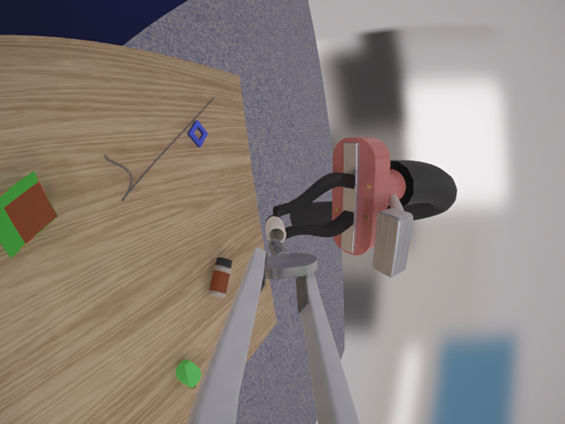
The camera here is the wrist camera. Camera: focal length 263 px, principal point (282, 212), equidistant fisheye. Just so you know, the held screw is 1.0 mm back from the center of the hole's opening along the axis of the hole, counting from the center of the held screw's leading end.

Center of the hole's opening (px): (276, 235)
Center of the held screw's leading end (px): (274, 245)
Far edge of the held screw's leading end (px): (275, 251)
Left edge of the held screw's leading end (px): (268, 246)
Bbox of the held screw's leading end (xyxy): [268, 239, 281, 251]
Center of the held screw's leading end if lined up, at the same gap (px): (276, 235)
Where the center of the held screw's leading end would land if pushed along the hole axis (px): (274, 244)
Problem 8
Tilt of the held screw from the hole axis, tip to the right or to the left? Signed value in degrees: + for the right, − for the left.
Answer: -7
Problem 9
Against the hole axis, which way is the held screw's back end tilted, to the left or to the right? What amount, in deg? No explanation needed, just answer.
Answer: Right, 7°
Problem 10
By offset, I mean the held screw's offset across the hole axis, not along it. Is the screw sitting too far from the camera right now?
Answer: Yes
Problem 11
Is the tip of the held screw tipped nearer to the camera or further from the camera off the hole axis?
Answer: Further
